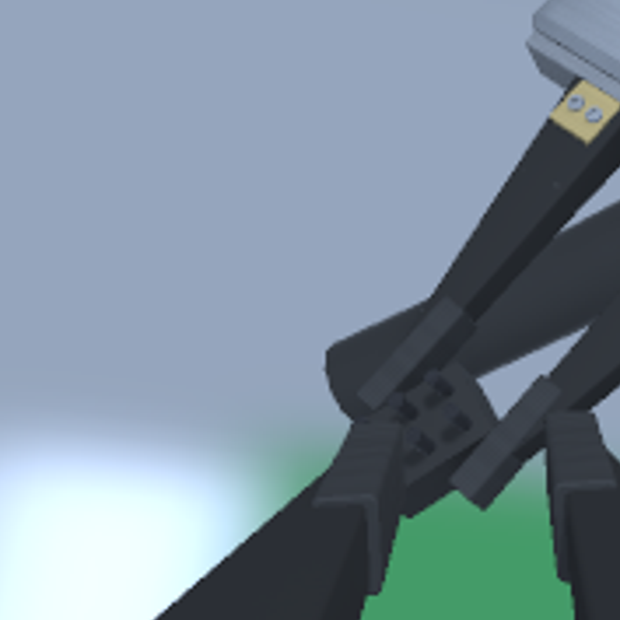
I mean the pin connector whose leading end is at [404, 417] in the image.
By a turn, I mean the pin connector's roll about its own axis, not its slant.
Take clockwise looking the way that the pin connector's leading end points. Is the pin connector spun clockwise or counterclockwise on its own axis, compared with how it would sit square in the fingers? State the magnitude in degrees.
Counterclockwise, 18 deg
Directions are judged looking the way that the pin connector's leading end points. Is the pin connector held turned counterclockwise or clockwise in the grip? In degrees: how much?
Counterclockwise, 18 deg
